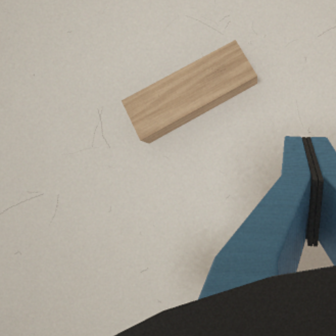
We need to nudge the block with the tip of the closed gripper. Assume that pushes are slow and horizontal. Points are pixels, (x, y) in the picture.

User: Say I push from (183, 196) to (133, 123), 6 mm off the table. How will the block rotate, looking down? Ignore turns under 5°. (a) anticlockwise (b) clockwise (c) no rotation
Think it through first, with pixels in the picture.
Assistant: In the picture, it goes mostly up.
The center of mass is at (192, 91).
The push's line passes left of the center of mass.
Pushing up, left of the center of mass, turns it clockwise.
Answer: b
